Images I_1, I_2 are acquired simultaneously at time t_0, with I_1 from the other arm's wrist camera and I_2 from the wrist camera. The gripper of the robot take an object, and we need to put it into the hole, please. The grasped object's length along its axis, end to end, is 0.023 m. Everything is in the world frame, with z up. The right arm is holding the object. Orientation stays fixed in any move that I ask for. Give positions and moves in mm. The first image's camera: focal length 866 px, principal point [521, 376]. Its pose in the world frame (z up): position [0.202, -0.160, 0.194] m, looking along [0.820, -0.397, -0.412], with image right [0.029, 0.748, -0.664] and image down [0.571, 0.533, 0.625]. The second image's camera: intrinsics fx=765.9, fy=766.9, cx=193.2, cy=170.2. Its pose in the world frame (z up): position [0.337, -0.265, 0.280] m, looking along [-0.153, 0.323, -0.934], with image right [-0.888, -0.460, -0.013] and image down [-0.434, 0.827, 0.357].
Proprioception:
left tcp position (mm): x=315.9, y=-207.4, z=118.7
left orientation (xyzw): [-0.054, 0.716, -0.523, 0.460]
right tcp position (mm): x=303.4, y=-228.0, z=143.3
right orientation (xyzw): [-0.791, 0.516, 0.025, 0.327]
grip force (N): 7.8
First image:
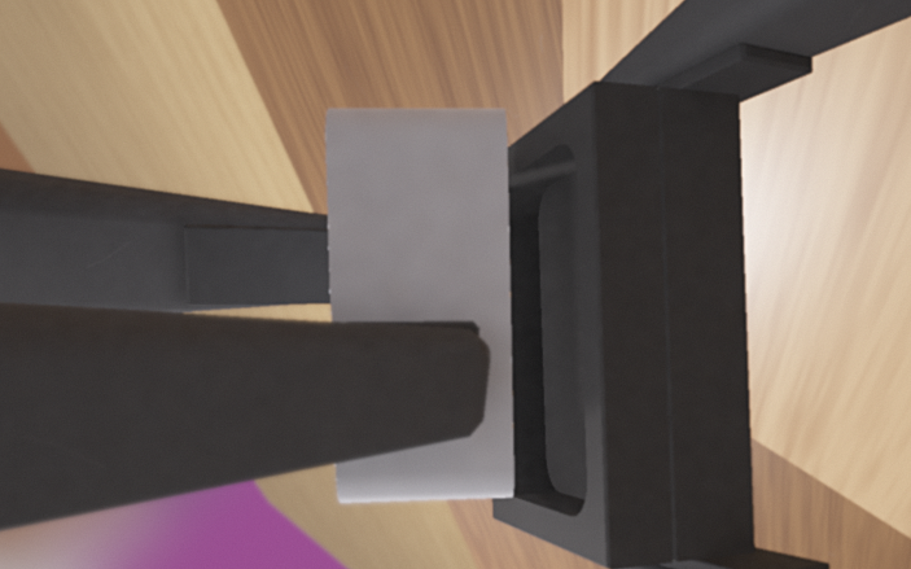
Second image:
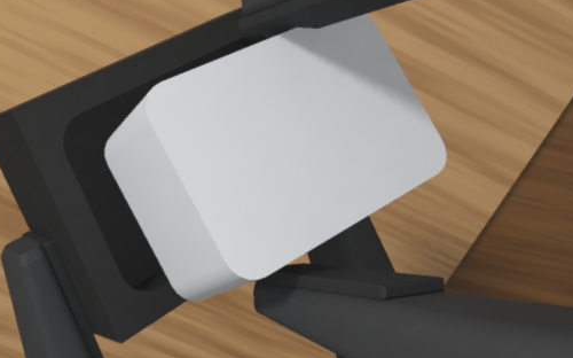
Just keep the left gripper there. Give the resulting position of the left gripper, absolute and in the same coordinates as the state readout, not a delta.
x=315.9, y=-207.4, z=118.7
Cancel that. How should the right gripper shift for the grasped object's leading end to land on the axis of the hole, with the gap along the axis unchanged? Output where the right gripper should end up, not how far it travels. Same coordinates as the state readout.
x=309.8, y=-229.2, z=144.9
